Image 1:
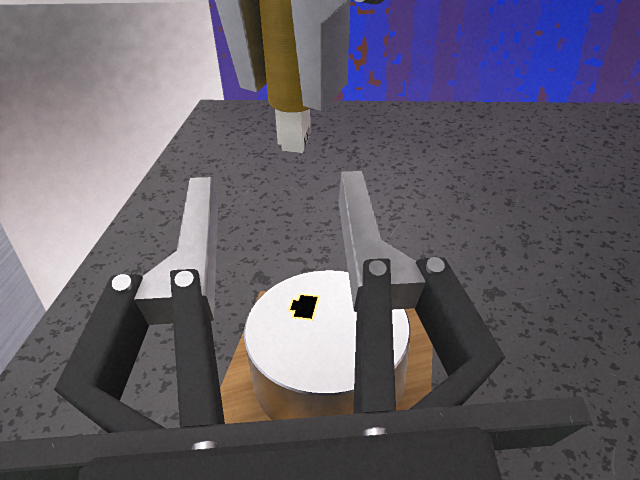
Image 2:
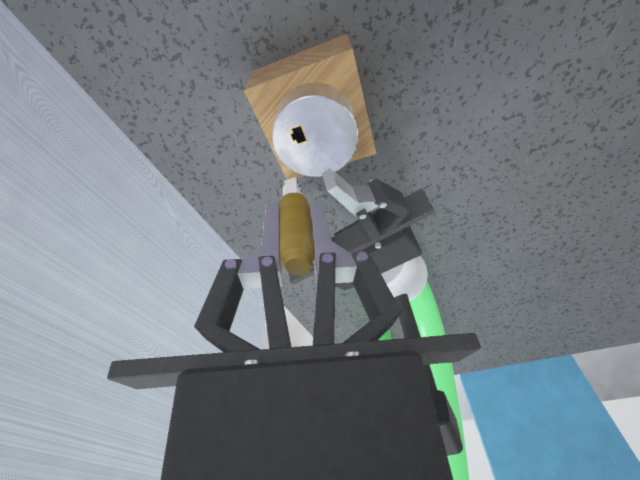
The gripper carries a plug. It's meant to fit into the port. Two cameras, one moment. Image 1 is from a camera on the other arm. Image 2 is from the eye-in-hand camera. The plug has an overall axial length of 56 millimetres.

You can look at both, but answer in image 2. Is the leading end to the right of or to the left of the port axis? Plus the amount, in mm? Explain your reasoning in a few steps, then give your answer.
Leading end at (293, 186), port at (299, 134)
Gap along the axis ≈ 70.4 mm
Pushed straight in, it lands at (298, 131)
Its miss has a component of 1.4 px to the left
Scale that way ≈ 1.38 px/mm
Offset = 1.4 / 1.38 = 1.0 mm
Final answer: 1.0 mm left
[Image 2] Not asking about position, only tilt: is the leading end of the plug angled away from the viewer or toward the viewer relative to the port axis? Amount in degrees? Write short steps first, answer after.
If it were straight, the plug would be seen about 34° from end-on
It's seen about 38° from end-on
Its rear end leans 38 - 34 = 4° away from the viewer, so its leading end points toward the viewer
Final answer: 4° toward
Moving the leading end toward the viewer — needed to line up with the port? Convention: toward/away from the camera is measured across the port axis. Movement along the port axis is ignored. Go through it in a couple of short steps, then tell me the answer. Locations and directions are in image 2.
Image 2: leading end at (293, 186), port at (299, 134)
Image 1: leading end at (296, 142), port at (305, 306)
Let g be the gap along the axis, d the offset away from image 2's camera, and s the offset to the right in image 2
s ≈ -1.0 mm
In image 2 it looks 27.4 mm out along the axis: 0.42 g + 0.91 d = 27.4
In image 1 it looks 51.6 mm out along the axis: 0.71 g - 0.54 d - 0.46 s = 51.6
Solving: g = 70.3 mm, d = -2.3 mm
Final answer: No
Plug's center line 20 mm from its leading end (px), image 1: (293, 82)
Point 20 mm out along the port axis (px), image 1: (303, 268)
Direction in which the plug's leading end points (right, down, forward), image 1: [0.01, 0.73, 0.69]
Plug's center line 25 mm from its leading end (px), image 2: (295, 217)
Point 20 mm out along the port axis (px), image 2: (298, 148)
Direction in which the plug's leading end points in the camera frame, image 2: [-0.09, -0.74, 0.66]
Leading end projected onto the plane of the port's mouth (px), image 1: (308, 301)
